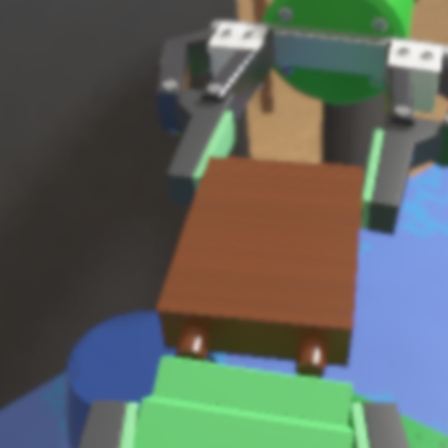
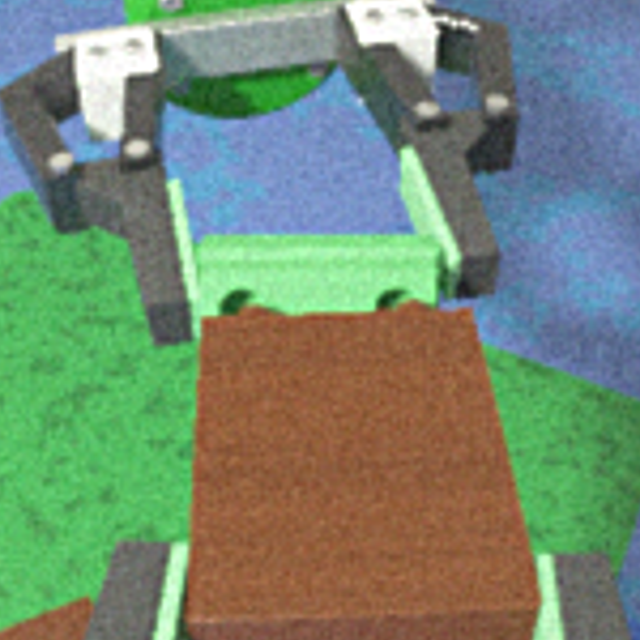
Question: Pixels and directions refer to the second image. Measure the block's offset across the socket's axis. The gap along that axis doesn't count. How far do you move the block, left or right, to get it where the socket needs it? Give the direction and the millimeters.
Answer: 3 mm left
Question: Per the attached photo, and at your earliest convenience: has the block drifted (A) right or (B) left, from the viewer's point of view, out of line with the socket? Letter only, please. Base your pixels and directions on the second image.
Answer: A
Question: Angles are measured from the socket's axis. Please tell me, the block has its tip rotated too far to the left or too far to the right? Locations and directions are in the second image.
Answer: Too far to the left.
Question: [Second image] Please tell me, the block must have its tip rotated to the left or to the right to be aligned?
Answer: To the right.
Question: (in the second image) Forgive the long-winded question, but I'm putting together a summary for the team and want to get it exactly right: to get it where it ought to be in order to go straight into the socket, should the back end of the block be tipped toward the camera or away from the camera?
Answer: Toward
